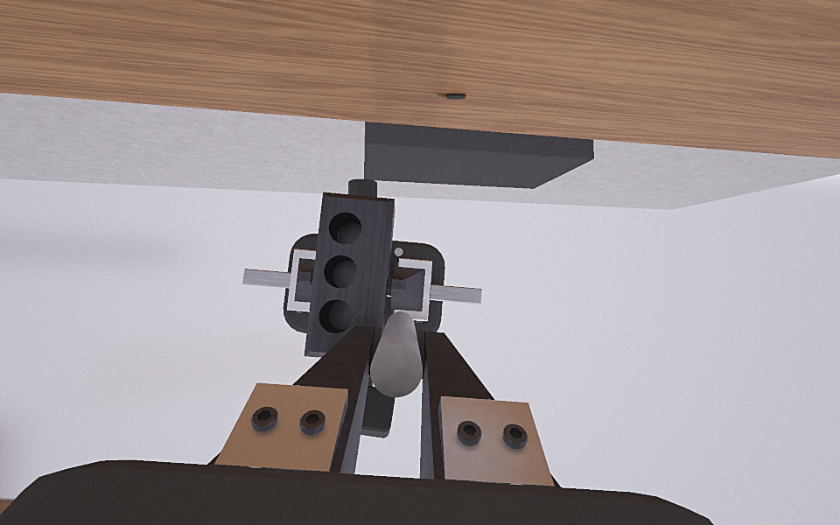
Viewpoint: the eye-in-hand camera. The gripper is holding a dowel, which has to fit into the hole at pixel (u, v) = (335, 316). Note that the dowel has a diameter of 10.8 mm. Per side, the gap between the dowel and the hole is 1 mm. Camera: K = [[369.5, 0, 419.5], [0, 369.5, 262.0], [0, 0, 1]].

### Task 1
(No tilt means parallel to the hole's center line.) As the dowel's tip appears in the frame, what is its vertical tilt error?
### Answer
Tip tilted up
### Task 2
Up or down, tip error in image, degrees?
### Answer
Up 5°
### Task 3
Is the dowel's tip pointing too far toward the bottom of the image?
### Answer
No
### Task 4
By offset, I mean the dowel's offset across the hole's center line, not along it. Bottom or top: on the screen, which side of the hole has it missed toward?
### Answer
bottom
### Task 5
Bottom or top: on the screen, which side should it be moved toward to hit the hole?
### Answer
top
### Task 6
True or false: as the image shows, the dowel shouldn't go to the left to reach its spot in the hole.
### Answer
False
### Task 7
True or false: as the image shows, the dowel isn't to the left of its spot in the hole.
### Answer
True
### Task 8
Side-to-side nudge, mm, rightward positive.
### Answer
-25 mm
